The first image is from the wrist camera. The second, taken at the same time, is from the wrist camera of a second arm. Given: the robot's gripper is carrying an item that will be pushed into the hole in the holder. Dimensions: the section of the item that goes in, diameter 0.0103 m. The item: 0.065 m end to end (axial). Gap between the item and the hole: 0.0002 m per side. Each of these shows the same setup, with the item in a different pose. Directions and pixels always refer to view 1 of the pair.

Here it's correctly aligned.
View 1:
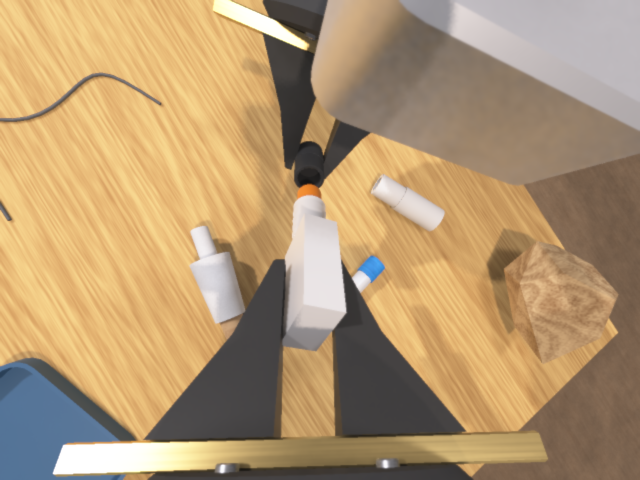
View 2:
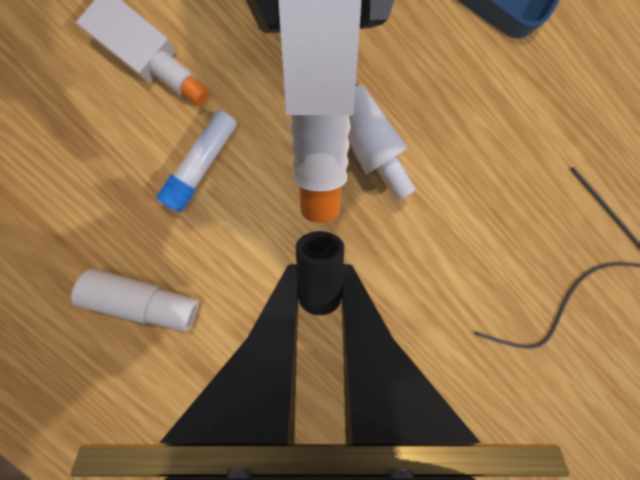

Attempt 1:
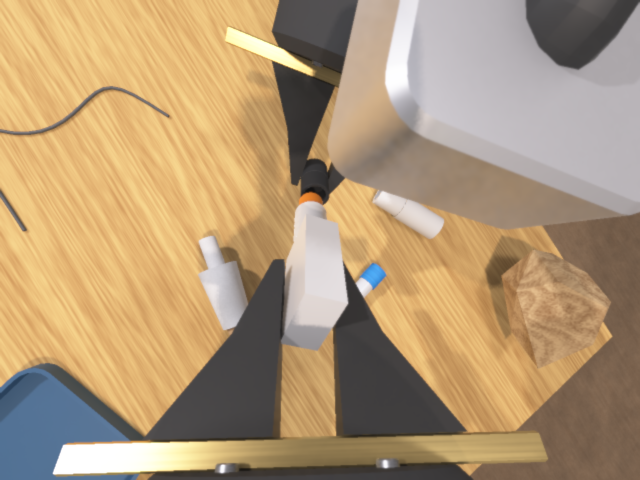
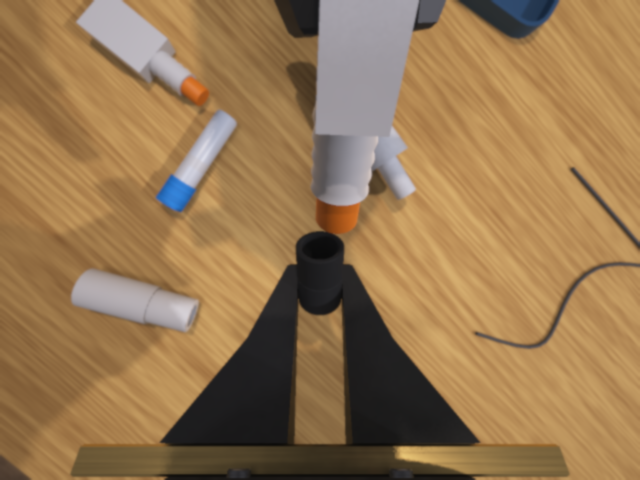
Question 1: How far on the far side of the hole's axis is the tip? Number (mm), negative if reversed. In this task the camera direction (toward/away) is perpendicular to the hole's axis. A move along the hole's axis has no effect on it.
-6

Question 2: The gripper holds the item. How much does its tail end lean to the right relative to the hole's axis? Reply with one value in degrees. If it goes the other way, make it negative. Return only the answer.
0
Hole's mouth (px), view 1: (315, 196)
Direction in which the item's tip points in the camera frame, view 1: [-0.03, -0.61, 0.79]

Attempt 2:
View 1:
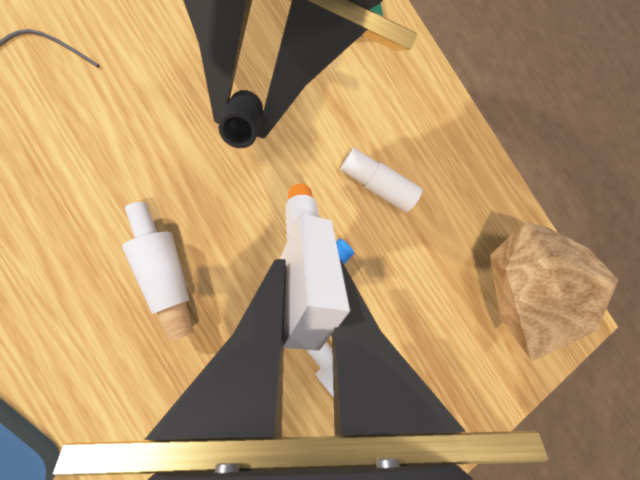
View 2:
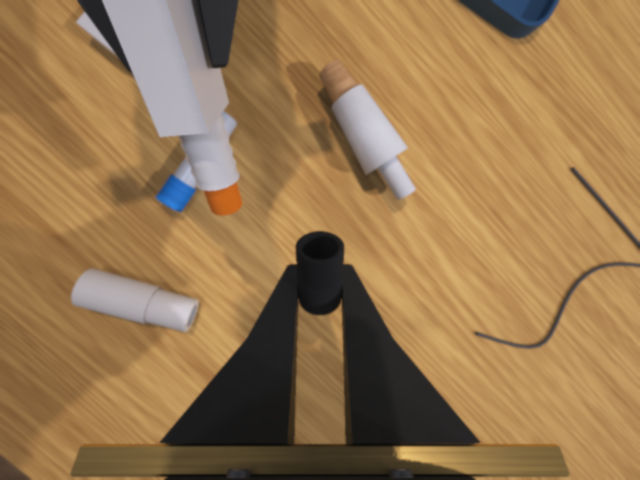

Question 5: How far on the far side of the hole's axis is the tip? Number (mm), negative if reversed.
21

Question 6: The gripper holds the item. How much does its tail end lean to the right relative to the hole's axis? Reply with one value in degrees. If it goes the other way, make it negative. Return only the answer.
5
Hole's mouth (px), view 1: (237, 131)
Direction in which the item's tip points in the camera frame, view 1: [-0.11, -0.70, 0.71]

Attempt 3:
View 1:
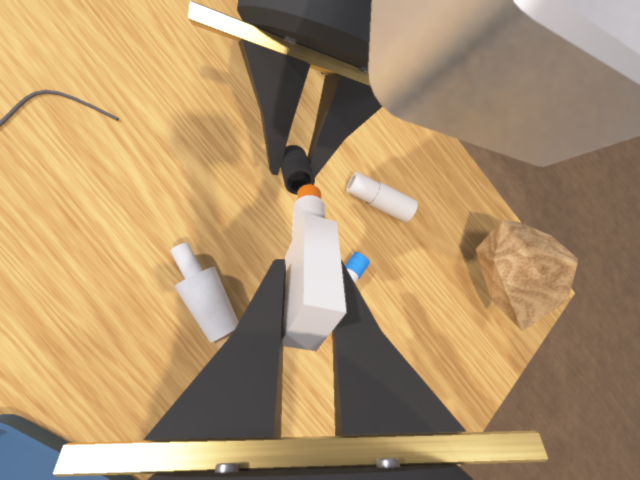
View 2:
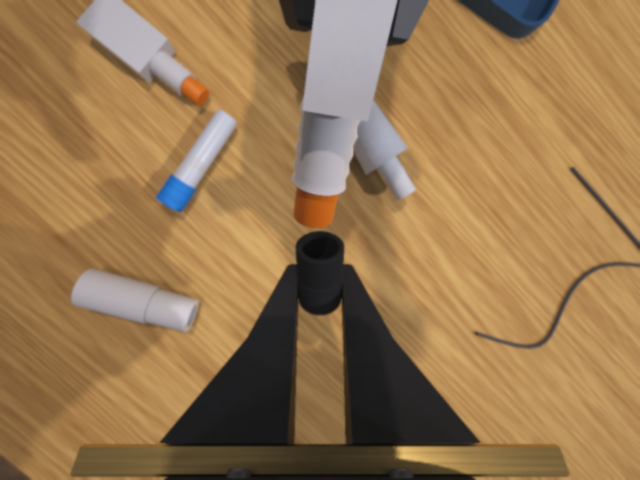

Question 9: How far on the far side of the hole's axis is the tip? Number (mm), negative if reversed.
0

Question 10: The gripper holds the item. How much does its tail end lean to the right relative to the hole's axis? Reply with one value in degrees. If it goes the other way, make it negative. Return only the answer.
-10
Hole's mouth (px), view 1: (299, 182)
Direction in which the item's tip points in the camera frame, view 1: [-0.03, -0.69, 0.72]

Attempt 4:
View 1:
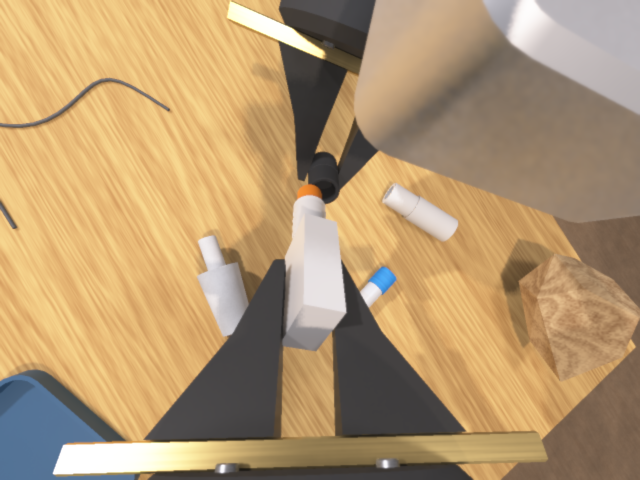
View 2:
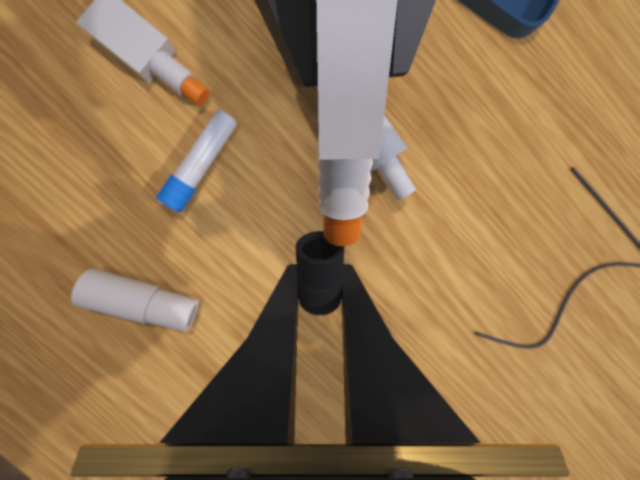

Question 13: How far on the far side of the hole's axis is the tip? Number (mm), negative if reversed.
-1

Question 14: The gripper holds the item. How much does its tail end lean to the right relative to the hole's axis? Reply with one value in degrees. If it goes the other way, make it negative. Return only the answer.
1
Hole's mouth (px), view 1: (323, 192)
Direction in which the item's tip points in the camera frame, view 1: [-0.03, -0.69, 0.72]

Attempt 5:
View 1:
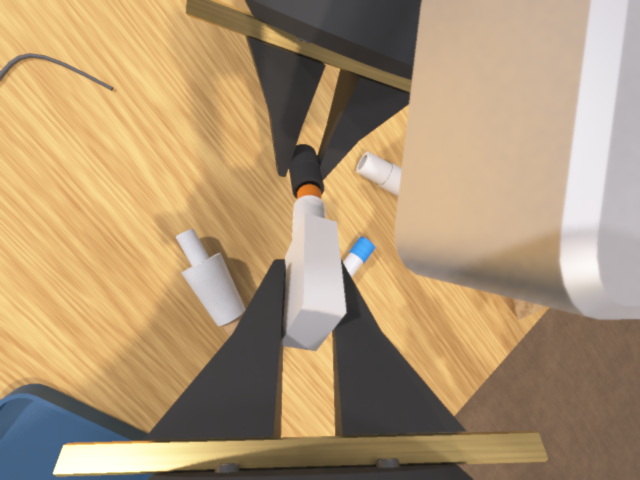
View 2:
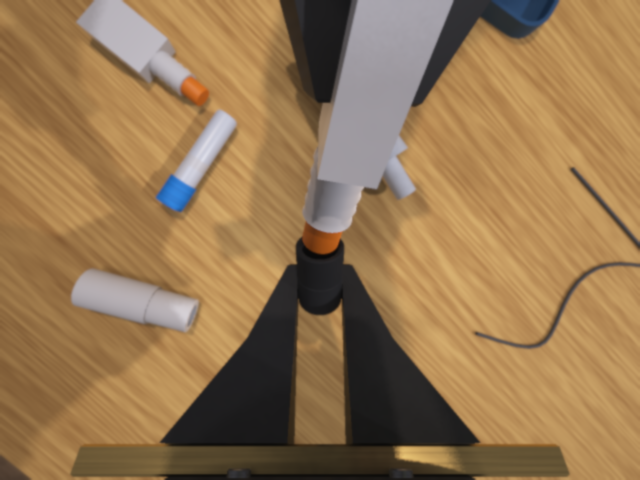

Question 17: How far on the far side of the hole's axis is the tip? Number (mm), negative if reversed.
0

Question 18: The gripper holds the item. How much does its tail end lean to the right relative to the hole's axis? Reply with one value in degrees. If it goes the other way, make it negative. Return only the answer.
-6
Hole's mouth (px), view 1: (308, 191)
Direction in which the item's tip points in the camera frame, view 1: [-0.03, -0.69, 0.72]
